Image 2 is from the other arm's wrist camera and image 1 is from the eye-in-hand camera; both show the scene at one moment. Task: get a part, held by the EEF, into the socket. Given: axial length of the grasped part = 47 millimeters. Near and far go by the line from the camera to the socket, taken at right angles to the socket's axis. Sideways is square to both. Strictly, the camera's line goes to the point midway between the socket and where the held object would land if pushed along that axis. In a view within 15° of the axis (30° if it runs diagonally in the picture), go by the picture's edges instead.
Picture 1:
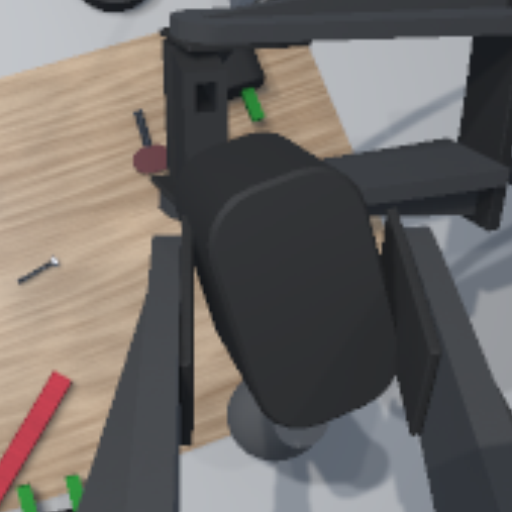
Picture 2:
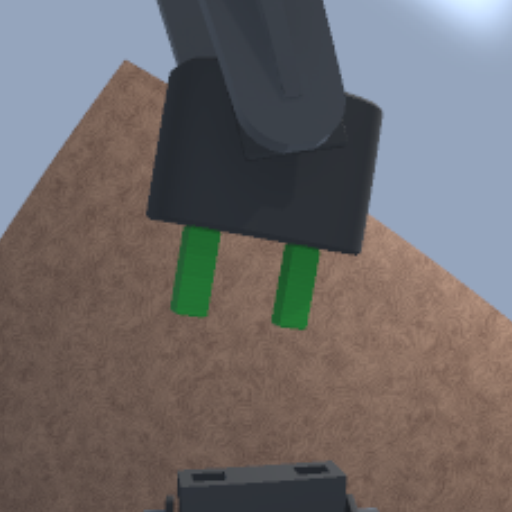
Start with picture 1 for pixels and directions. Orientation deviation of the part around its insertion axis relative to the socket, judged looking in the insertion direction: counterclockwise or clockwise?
counterclockwise
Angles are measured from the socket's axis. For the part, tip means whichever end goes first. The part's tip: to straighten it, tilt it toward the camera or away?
Toward, by 9°.
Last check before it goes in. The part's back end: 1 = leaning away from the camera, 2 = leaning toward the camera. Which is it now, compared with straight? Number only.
2
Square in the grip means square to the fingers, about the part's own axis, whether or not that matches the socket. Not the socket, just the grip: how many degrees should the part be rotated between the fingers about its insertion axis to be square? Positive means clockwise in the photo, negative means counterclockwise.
16°
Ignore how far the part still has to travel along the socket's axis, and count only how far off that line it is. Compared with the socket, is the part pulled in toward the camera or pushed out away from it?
Pushed out
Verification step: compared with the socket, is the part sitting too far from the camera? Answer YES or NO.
YES
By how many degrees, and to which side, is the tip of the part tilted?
6° to the left
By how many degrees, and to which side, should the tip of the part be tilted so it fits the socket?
6° to the right
